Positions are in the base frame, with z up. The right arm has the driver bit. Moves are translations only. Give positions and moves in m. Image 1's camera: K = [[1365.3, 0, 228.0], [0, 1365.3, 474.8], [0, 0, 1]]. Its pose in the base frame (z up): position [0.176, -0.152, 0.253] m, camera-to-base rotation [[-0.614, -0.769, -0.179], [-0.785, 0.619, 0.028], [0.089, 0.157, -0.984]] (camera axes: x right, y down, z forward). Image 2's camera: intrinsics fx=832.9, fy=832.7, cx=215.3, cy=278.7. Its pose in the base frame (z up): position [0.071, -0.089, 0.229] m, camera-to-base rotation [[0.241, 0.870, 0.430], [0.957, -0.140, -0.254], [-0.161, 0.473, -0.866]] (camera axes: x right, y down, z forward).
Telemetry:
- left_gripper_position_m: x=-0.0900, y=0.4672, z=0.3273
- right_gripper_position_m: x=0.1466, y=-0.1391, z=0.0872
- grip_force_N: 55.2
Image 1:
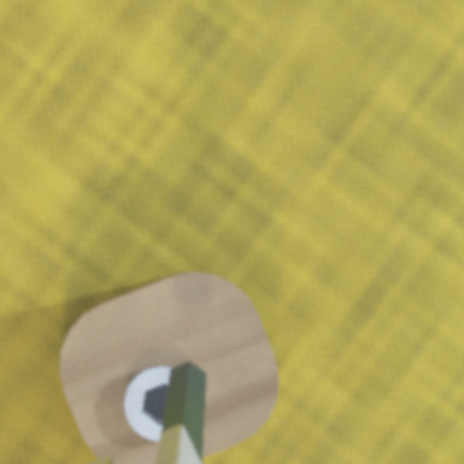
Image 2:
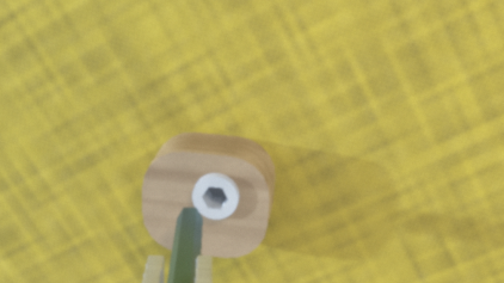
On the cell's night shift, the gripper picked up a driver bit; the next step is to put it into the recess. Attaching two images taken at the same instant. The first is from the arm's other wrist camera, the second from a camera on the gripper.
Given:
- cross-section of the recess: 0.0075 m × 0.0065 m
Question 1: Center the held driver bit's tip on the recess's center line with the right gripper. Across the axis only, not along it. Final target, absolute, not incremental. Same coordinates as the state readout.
x=0.1453, y=-0.1331, z=0.0872
